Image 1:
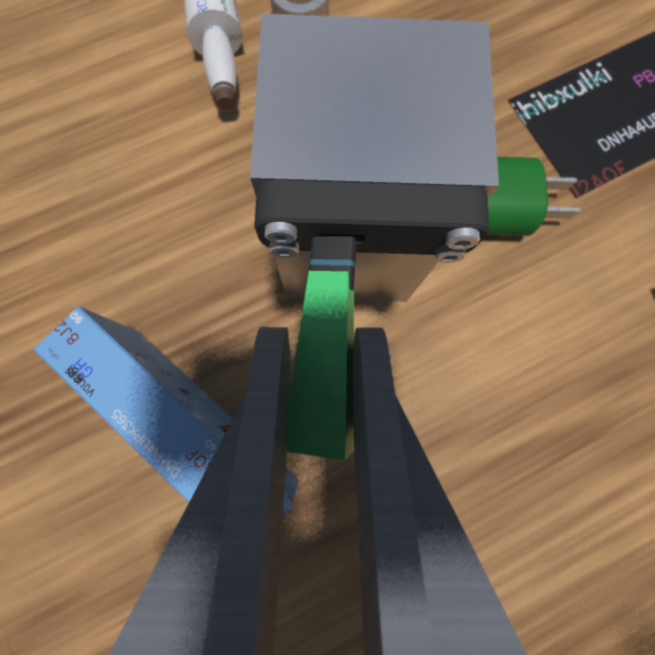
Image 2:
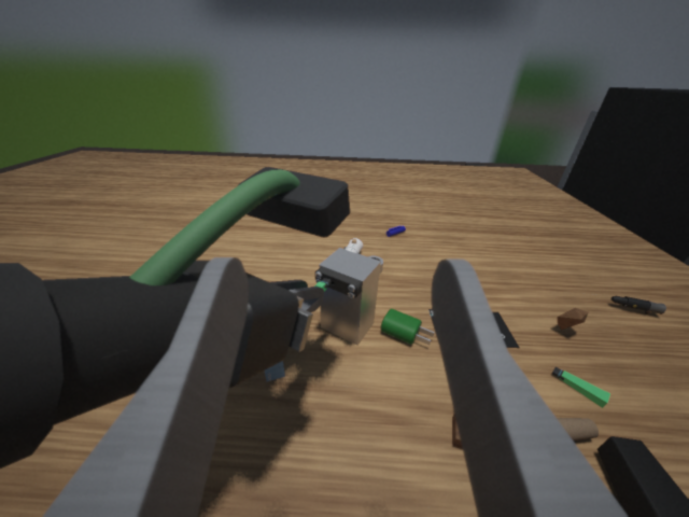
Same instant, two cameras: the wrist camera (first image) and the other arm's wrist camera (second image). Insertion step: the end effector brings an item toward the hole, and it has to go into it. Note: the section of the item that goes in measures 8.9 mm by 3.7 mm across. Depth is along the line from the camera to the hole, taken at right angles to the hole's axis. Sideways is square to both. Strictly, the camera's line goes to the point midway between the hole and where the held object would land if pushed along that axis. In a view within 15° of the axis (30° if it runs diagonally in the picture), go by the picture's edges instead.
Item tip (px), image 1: (334, 239)
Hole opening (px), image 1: (342, 238)
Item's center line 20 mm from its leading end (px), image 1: (326, 338)
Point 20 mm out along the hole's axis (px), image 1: (340, 333)
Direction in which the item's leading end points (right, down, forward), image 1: [0.08, -1.00, 0.05]
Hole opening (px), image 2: (329, 282)
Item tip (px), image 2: (327, 280)
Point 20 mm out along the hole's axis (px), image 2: (317, 293)
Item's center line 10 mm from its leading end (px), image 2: (321, 286)
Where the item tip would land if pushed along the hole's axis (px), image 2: (328, 279)
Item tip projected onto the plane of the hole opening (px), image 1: (334, 233)
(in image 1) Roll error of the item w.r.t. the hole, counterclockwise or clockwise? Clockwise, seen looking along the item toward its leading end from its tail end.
Counterclockwise
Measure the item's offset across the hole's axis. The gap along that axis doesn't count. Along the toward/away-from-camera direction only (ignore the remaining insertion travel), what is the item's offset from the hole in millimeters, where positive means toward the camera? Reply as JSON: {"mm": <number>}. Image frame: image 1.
{"mm": 2}
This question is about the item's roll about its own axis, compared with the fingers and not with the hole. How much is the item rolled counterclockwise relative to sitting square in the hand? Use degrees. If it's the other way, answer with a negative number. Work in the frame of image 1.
16
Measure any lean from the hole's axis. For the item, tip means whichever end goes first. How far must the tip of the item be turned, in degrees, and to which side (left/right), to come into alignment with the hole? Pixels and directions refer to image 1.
3 degrees, left
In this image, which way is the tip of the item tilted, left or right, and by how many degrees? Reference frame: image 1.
Right, 3 degrees
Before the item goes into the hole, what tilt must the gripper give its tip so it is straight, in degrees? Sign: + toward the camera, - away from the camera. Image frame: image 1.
-9°
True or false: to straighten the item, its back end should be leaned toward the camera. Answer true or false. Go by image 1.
true
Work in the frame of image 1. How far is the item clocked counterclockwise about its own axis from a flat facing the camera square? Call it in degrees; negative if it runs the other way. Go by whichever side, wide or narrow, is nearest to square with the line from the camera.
15
